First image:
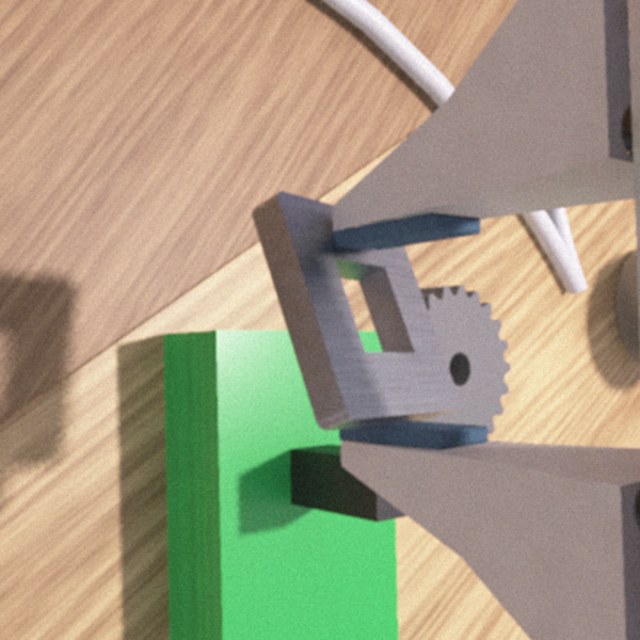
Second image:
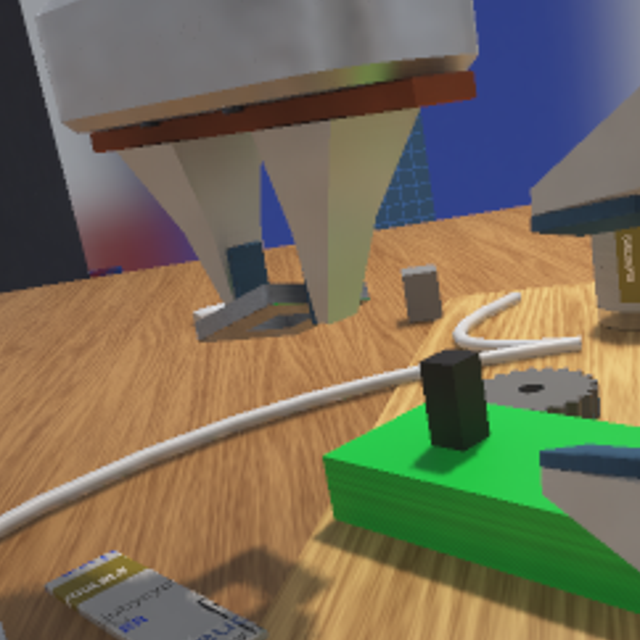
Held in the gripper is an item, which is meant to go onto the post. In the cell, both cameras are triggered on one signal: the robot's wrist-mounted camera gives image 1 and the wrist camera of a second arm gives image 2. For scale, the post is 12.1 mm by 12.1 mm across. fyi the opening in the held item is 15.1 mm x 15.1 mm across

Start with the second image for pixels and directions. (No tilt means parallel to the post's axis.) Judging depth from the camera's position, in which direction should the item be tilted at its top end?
Toward the camera's position
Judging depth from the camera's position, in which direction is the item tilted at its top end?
Away from the camera's position
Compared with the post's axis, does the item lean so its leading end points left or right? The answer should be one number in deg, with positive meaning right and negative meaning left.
4
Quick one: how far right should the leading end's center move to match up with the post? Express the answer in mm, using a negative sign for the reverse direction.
43.0
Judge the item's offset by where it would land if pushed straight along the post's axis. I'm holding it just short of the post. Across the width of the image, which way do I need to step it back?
To the right.
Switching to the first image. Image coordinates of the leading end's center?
[347, 320]
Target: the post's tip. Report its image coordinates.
[397, 487]
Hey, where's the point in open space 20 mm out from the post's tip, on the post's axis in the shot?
[483, 500]
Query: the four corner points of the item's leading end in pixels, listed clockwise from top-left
[247, 207], [370, 235], [434, 419], [317, 432]
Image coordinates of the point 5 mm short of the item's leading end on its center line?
[373, 308]
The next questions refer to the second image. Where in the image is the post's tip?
[449, 356]
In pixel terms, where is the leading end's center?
[284, 321]
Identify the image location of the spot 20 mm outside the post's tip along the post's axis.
[439, 286]
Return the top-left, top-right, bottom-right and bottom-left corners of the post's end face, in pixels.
[418, 361], [446, 348], [479, 351], [452, 365]
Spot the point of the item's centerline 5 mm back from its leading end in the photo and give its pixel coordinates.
[280, 304]
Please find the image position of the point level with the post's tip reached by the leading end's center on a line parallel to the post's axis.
[295, 378]
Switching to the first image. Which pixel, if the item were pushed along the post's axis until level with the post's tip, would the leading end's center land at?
[281, 325]
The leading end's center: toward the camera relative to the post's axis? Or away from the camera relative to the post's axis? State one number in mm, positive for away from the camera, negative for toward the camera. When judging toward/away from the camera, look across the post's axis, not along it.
-32.1
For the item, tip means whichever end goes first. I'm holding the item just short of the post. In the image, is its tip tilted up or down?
Down
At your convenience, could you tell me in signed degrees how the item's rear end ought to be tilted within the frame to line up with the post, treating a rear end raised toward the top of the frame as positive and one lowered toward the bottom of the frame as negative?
-22°
